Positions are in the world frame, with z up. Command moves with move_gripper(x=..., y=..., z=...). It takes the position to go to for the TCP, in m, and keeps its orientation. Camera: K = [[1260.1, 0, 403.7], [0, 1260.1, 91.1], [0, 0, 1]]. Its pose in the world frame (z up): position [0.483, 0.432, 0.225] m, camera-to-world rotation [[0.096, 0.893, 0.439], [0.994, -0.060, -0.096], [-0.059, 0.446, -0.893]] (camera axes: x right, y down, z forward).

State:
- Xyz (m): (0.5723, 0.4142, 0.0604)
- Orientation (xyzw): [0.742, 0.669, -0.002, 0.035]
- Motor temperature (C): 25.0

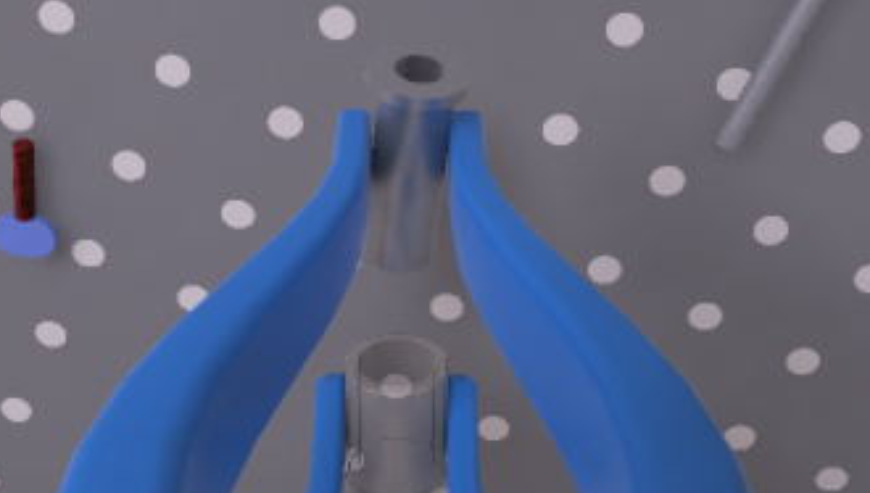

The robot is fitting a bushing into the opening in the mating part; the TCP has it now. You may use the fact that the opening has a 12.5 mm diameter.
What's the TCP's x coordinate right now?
0.5723 m

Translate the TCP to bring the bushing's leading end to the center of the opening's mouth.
move_gripper(x=0.5918, y=0.4122, z=0.0633)

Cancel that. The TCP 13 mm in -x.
move_gripper(x=0.5593, y=0.4142, z=0.0604)
